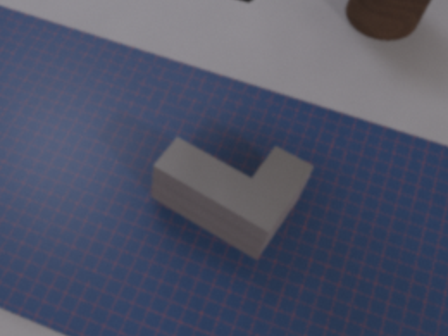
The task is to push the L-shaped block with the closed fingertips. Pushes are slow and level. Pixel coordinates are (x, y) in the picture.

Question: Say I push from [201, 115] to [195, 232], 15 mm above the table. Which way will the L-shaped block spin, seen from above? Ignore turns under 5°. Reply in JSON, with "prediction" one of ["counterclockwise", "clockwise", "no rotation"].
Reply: {"prediction": "counterclockwise"}
